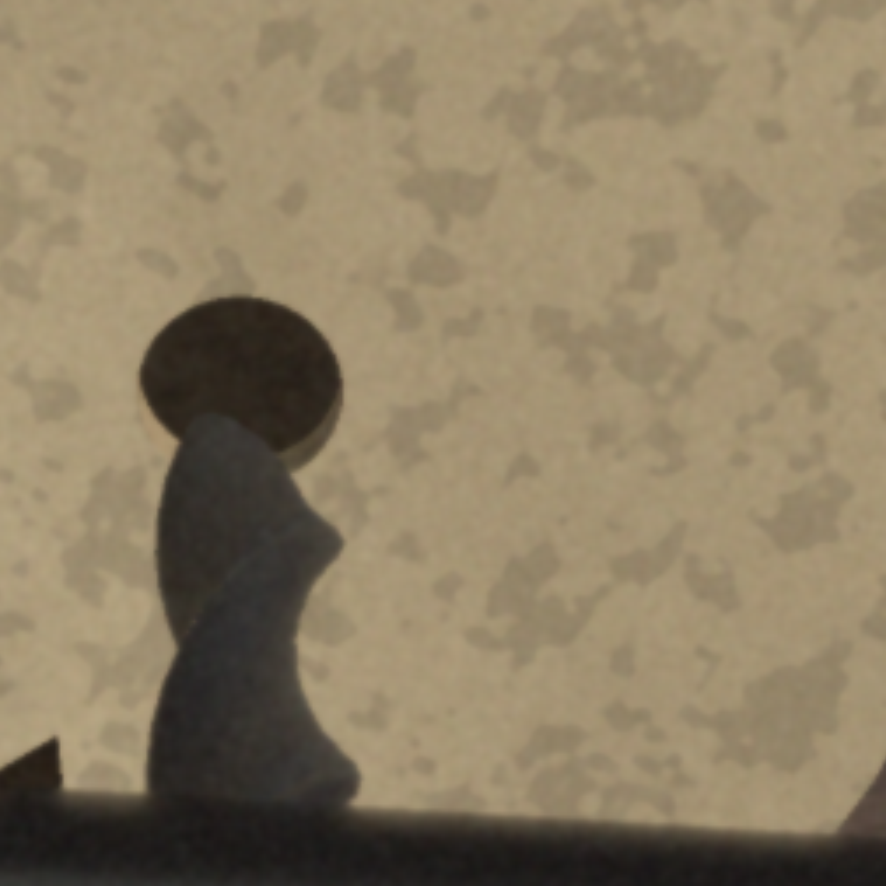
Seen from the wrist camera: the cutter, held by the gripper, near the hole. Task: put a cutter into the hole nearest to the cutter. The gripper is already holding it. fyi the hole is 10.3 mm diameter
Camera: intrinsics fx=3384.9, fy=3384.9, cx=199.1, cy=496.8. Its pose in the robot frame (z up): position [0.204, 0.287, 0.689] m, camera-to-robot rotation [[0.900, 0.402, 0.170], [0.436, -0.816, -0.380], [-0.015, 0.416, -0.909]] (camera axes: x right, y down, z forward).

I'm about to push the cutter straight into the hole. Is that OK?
Yes. It's lined up and straight, so push it straight in.

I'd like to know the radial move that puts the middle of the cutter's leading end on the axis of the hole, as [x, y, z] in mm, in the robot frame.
[-0.2, -0.6, 0.0]

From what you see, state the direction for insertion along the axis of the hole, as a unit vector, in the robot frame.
[0.00, 0.00, -1.00]

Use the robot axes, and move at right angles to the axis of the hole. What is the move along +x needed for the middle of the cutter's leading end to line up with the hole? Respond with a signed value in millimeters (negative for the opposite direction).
-0.2
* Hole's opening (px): (239, 392)
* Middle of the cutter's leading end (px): (248, 484)
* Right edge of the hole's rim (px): (343, 393)
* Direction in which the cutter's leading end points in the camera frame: [0.01, -0.42, 0.91]
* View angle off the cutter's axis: 24°
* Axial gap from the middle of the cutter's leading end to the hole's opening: 12.0 mm
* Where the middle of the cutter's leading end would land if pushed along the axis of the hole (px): (249, 384)
